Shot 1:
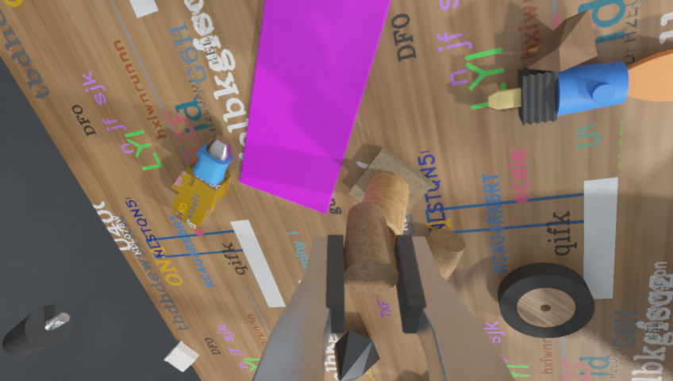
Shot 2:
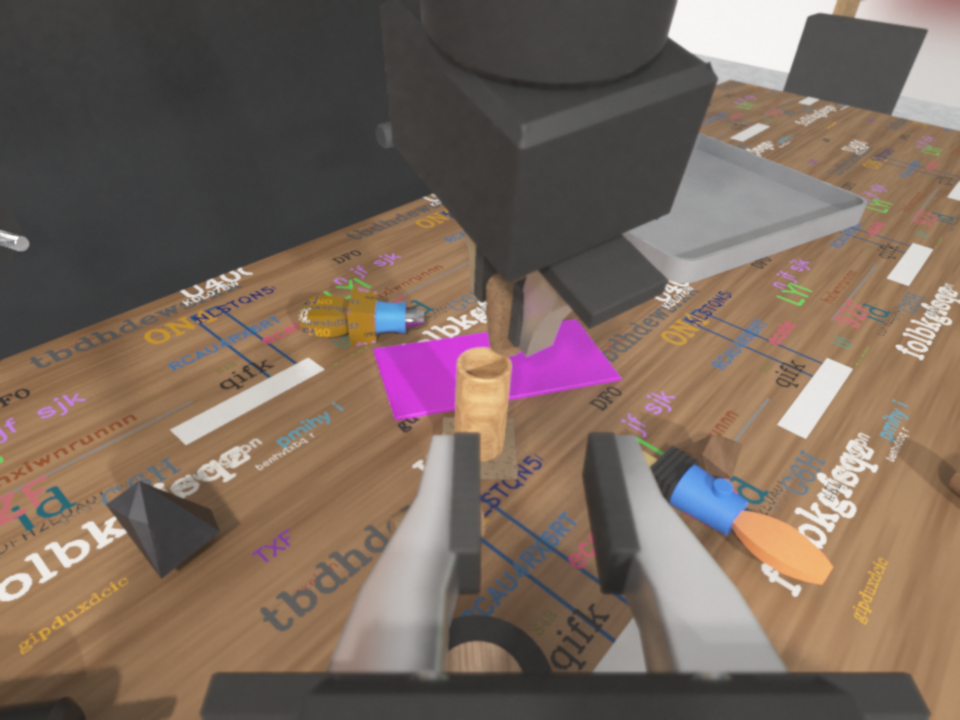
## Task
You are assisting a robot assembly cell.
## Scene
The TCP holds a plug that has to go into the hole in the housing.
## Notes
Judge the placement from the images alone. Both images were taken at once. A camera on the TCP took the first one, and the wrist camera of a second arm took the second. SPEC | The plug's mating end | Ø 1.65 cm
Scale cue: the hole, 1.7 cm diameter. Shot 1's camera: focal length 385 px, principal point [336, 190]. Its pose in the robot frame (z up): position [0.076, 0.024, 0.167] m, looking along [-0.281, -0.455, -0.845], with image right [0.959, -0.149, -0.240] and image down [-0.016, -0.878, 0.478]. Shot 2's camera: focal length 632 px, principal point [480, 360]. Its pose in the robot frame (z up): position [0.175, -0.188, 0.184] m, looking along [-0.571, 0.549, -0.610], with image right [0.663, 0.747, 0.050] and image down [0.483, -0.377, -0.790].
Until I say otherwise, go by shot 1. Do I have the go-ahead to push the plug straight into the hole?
No. Tilt the plug's back end 15° left and 7° toward the camera, pivoting on its tip. Move the plug 6.0 mm right and 11.3 mm away from the camera. Then guide it straight in.
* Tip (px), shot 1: [365, 215]
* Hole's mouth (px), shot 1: [375, 239]
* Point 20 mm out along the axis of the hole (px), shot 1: [366, 272]
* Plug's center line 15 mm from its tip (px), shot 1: [368, 245]
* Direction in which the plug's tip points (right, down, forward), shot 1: [0.00, -0.63, 0.77]
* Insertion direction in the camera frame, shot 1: [0.24, -0.48, 0.84]
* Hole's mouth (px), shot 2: [484, 363]
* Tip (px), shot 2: [506, 341]
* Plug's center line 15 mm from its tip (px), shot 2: [509, 315]
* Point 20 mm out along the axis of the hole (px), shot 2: [487, 316]
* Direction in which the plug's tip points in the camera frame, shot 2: [-0.03, 0.58, 0.81]
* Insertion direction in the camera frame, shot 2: [-0.05, 0.79, 0.61]
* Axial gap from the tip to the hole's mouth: 2.8 mm
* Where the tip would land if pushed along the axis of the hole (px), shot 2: [506, 347]
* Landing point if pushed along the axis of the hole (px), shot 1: [367, 211]
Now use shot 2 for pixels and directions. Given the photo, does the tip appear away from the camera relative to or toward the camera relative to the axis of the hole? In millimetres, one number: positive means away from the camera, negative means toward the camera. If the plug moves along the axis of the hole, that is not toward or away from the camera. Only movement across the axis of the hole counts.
10.3
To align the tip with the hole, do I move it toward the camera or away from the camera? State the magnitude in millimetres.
Toward, 10.3 mm
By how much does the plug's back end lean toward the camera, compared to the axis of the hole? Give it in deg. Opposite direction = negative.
17
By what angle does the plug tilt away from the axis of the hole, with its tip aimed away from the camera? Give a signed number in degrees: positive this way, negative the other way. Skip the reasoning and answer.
17
